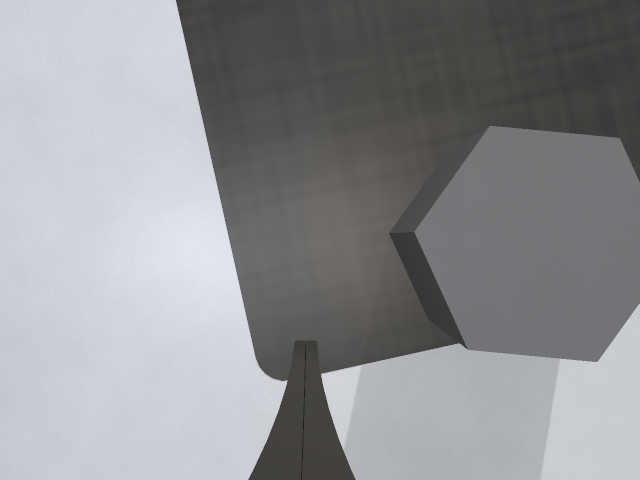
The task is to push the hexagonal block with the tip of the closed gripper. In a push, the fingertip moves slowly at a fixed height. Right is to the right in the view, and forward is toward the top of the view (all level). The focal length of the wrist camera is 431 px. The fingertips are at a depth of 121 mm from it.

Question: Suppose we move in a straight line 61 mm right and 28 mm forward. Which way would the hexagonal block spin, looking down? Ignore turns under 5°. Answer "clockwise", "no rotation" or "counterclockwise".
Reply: no rotation

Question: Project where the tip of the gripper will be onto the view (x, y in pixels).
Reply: (525, 245)

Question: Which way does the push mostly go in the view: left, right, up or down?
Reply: right

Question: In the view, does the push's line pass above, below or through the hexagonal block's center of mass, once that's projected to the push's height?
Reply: Through it

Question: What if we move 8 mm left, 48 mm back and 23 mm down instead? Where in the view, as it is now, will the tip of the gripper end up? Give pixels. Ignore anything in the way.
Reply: (284, 472)

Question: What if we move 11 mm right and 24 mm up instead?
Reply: (352, 372)

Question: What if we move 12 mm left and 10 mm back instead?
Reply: (263, 380)

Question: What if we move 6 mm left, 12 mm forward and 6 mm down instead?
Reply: (286, 298)
